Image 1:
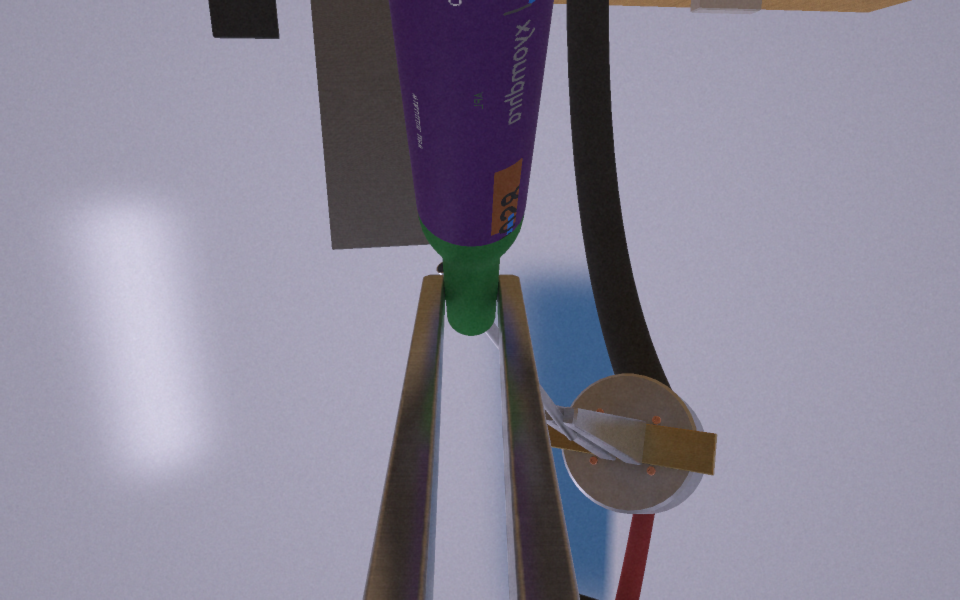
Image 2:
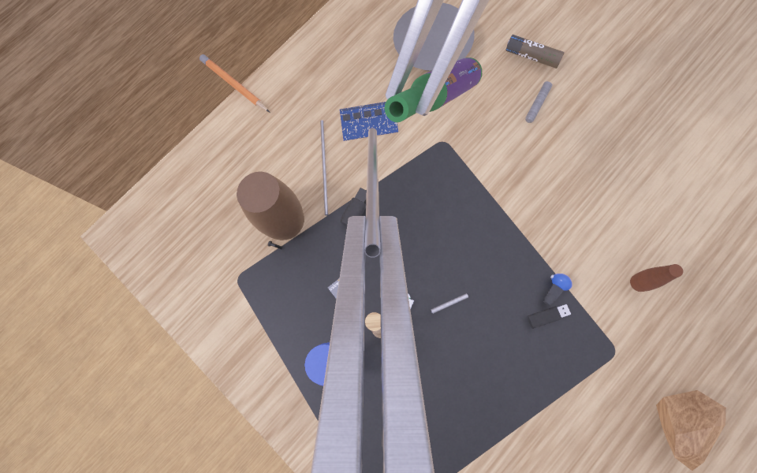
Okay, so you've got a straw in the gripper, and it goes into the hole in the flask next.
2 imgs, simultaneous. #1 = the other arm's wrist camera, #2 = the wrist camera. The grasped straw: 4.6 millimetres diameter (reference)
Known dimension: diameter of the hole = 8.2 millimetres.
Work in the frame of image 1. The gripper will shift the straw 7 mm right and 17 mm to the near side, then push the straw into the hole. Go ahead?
No. Tilt the straw's back end 24° left and 11° to the far side, pivoting on its tip. Then make that move, and guide it straight in.
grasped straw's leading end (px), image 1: (443, 266)
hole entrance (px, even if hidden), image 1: (471, 313)
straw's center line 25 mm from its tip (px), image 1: (477, 312)
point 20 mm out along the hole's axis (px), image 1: (471, 342)
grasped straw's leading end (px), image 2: (372, 132)
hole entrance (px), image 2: (396, 109)
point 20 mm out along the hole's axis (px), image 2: (379, 117)
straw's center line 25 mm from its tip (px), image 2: (372, 145)
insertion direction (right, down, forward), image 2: [0.45, -0.43, 0.78]
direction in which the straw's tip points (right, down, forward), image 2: [0.00, -0.48, 0.88]
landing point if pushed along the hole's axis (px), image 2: (374, 131)
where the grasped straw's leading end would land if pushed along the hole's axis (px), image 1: (443, 263)
